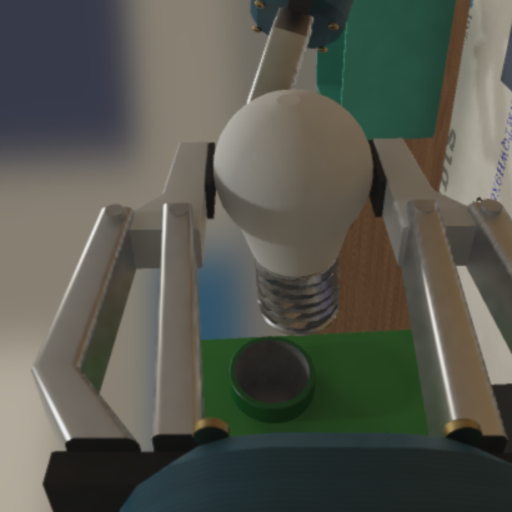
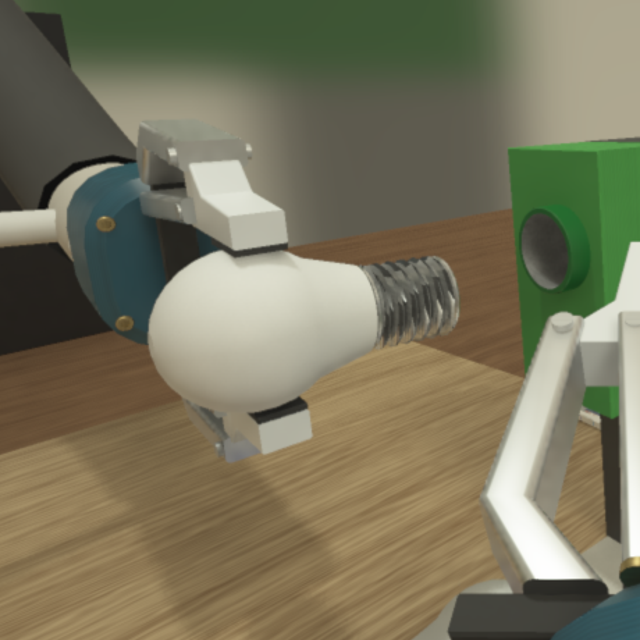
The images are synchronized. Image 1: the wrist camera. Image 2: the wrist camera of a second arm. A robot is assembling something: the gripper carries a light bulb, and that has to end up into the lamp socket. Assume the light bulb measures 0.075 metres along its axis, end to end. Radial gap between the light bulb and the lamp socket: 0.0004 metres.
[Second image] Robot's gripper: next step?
Tilt the light bulb's rear end 3.3° toward the bottom of the picture, pivoting on its leading end. Move the light bulb 6.5 mm toward the top of the picture and 6.6 mm toward the viewer. Then guide it straight in.
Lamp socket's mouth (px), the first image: (272, 370)
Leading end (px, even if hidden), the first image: (298, 305)
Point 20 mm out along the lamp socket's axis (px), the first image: (272, 332)
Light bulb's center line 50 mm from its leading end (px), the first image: (292, 179)
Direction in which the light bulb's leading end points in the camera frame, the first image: [0.10, 0.84, 0.53]
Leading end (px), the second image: (440, 295)
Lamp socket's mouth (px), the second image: (543, 251)
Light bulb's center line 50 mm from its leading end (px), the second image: (266, 325)
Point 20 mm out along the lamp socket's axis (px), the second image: (494, 261)
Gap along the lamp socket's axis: 37.6 mm
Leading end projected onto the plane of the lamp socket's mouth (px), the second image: (537, 271)
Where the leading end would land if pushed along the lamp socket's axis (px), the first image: (296, 380)
